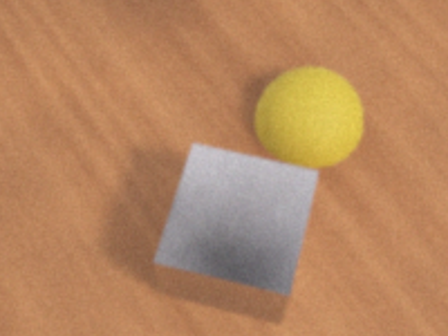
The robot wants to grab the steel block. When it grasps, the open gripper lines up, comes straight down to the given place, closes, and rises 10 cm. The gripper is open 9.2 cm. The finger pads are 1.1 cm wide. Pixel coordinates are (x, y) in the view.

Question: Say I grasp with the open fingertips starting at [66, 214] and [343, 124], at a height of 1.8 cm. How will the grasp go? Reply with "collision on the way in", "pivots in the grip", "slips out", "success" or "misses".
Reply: slips out
